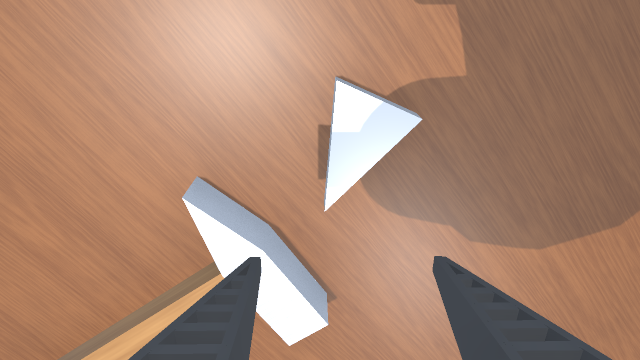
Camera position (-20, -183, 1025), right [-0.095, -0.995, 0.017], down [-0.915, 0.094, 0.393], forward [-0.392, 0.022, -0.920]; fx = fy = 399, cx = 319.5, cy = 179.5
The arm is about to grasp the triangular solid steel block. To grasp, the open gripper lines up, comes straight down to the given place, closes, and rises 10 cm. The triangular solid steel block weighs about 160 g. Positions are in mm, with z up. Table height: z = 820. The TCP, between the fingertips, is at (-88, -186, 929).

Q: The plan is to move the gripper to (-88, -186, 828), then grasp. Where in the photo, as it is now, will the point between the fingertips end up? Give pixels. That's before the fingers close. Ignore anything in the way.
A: (331, 149)

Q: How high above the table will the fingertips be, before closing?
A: 8 mm

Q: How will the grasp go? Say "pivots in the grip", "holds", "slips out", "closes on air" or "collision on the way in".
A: collision on the way in
